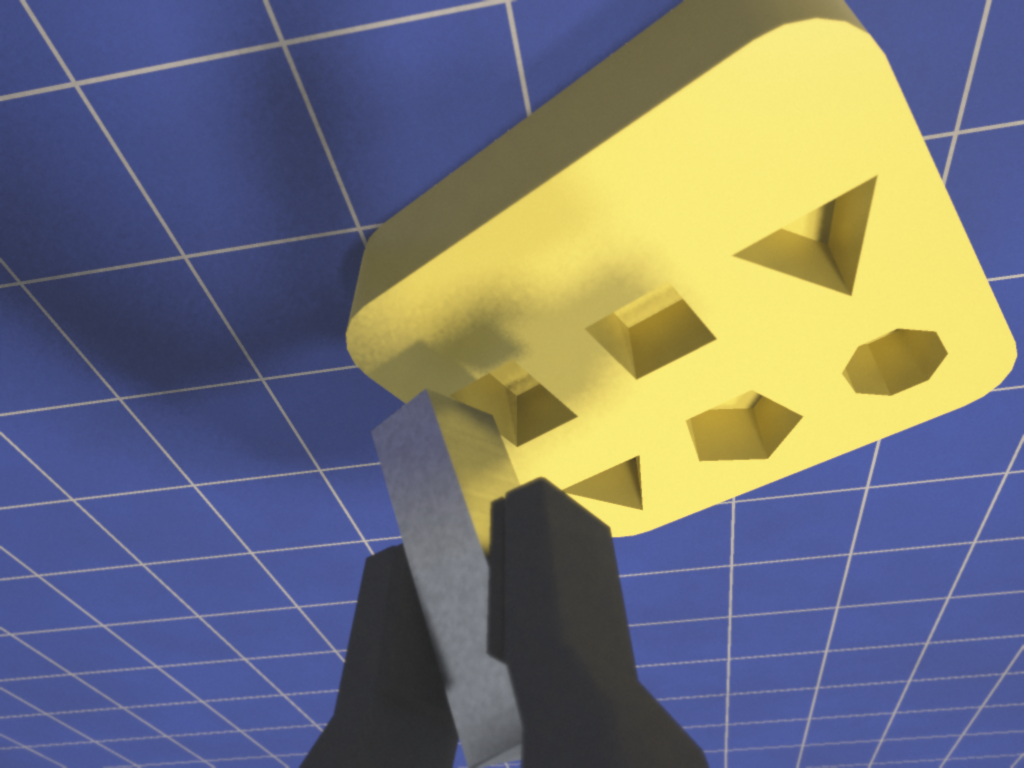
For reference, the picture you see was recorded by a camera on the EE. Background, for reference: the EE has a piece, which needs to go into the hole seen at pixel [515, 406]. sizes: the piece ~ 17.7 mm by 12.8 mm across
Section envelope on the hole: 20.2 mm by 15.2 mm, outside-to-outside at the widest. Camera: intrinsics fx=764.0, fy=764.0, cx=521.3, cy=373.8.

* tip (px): (433, 421)
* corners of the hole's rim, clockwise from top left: (449, 395), (512, 359), (578, 416), (517, 447)
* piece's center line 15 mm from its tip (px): (459, 497)
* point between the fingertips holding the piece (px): (485, 544)
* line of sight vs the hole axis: 49°
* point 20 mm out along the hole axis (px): (515, 494)
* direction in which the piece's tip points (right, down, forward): [-0.34, -0.78, 0.53]
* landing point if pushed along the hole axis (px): (438, 371)

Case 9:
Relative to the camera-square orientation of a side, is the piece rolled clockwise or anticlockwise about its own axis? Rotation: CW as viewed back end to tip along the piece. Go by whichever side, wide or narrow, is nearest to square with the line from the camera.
anticlockwise

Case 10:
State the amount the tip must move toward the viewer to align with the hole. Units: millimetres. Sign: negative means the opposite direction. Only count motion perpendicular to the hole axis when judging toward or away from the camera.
-8.5

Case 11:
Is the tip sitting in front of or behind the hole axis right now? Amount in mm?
8.5 mm in front

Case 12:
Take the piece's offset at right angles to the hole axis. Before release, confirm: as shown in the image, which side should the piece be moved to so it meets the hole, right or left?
Right

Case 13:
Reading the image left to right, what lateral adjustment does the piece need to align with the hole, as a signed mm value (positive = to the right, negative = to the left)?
+14.5 mm

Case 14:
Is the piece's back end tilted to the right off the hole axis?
yes

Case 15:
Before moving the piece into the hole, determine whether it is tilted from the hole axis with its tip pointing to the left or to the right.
left

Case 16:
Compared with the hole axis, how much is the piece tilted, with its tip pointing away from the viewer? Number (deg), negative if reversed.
-8

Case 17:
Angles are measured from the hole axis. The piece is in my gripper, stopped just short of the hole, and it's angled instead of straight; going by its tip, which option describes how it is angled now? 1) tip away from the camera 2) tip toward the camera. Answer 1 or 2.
2
